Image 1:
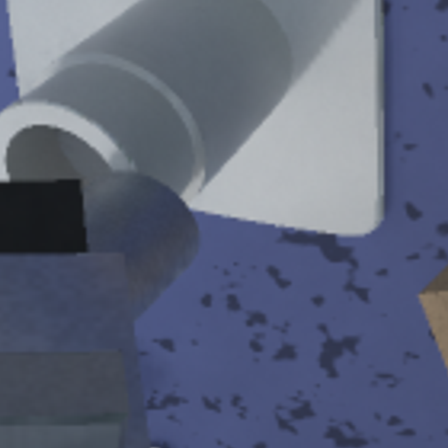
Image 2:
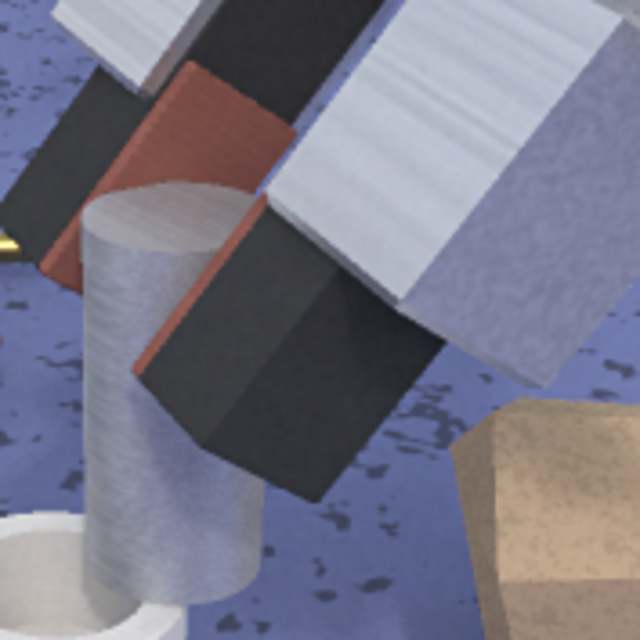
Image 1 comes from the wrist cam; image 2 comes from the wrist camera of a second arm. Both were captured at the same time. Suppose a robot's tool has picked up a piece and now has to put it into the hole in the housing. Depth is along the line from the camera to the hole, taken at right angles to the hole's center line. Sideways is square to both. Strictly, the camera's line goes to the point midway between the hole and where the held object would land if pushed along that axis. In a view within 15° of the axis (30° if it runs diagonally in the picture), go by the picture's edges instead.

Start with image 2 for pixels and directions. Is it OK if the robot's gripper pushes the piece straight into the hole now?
Not yet. Shift the piece 13.7 mm to the left and 5.3 mm toward the viewer. Then push it straight in.
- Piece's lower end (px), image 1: [139, 224]
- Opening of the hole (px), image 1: [61, 181]
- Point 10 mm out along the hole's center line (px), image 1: [23, 212]
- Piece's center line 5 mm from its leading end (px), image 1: [122, 240]
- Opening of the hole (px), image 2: [53, 581]
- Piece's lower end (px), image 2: [172, 556]
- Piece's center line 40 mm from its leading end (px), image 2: [176, 244]
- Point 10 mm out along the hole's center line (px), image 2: [53, 509]
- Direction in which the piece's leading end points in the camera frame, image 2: [0.06, 0.91, 0.42]
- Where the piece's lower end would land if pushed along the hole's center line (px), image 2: [172, 560]
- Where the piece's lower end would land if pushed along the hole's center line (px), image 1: [141, 222]
